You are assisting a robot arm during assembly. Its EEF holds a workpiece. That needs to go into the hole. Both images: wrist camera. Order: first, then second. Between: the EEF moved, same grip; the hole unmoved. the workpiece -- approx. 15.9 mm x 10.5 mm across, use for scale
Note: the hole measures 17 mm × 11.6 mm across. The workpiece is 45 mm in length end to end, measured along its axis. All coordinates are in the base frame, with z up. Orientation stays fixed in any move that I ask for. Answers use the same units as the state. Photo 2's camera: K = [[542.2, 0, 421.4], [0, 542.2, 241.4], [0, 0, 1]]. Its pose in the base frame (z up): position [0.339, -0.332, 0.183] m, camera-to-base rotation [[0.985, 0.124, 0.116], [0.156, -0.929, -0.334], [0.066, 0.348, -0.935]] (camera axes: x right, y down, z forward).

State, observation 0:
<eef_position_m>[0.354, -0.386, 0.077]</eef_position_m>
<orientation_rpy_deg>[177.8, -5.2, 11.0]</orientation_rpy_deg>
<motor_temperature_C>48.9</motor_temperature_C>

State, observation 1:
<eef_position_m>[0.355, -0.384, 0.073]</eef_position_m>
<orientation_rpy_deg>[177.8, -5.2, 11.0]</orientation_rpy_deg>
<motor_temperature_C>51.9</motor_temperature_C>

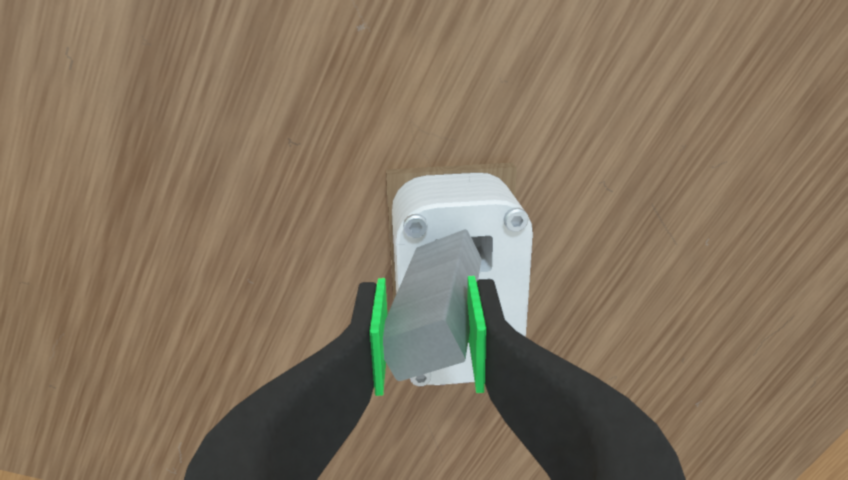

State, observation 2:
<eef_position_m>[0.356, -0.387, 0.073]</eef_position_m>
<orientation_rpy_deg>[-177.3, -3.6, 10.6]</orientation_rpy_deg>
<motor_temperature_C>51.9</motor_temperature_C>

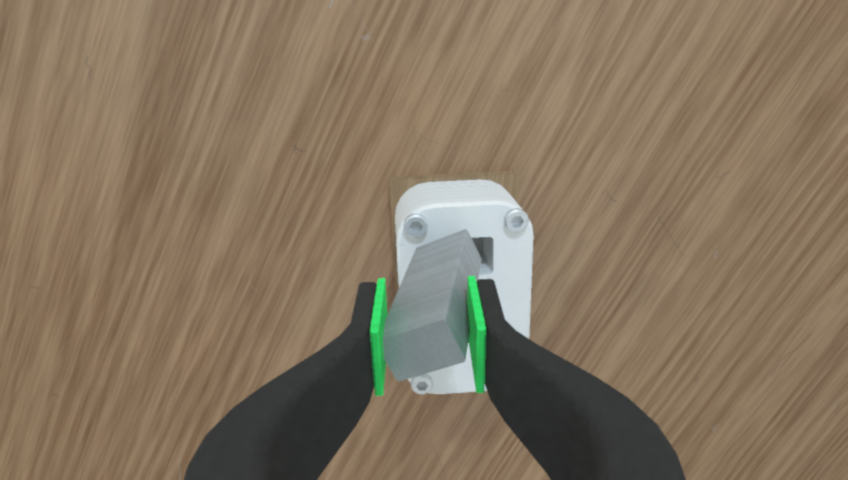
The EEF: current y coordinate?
-0.387 m
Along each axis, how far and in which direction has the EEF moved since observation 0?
[0.002, -0.001, -0.004]
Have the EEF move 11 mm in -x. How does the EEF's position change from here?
[-0.011, 0.000, 0.000]
